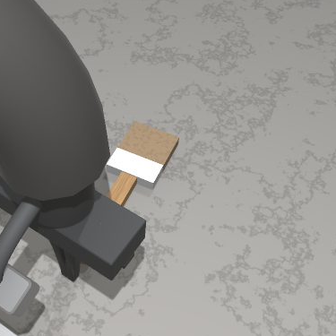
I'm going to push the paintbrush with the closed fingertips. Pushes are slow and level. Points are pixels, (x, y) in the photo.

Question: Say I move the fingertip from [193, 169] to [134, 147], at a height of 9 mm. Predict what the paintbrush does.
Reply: It slides, and turns counterclockwise by about 25° (seen from above).
